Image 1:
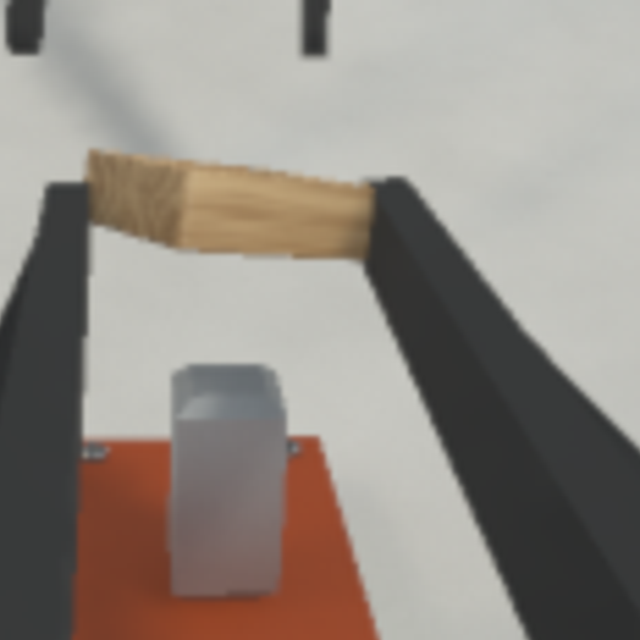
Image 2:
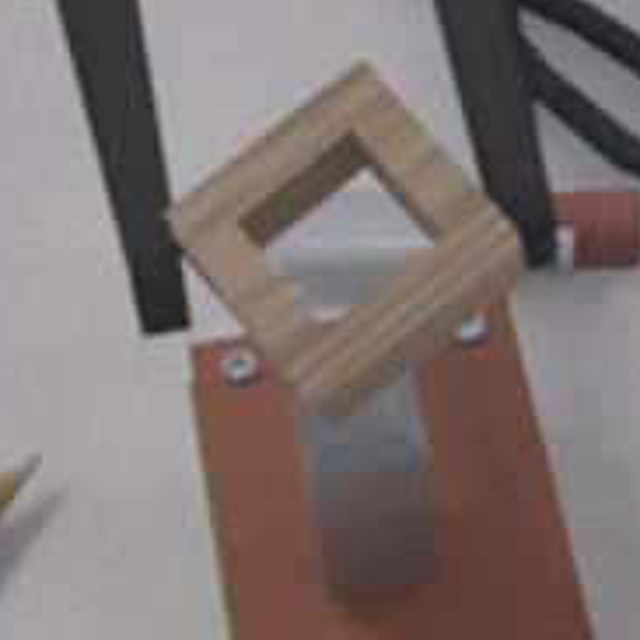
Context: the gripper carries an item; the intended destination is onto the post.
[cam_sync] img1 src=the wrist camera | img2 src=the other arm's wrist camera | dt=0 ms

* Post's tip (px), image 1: (228, 379)
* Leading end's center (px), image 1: (218, 241)
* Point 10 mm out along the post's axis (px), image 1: (230, 299)
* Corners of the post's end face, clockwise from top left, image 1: (189, 364), (261, 363), (268, 394), (193, 396)
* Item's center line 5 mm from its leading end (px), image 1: (225, 195)
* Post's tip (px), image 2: (356, 406)
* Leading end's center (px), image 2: (353, 264)
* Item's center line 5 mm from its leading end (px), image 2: (344, 241)
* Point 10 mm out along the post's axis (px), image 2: (348, 343)
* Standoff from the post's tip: 17.9 mm
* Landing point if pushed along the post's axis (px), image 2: (367, 381)
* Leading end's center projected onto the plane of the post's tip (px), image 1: (215, 390)
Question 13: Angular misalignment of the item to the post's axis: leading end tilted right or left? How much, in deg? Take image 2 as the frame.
7° right
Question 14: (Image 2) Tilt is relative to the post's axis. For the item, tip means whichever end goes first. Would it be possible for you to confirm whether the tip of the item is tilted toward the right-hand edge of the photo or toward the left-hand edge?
It is tilted toward the right-hand edge.
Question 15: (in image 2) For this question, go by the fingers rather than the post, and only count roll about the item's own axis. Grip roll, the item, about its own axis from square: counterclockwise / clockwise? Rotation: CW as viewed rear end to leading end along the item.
Counterclockwise
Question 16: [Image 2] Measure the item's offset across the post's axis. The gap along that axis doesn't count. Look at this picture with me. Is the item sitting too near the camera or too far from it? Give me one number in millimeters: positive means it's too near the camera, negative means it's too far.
-2.8 mm
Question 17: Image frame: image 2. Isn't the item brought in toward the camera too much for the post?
No
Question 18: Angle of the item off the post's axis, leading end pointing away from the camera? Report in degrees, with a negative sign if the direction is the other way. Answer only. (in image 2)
15
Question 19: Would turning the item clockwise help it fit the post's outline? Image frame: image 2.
Yes.
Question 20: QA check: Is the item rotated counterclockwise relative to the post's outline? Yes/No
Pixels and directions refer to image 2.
Yes
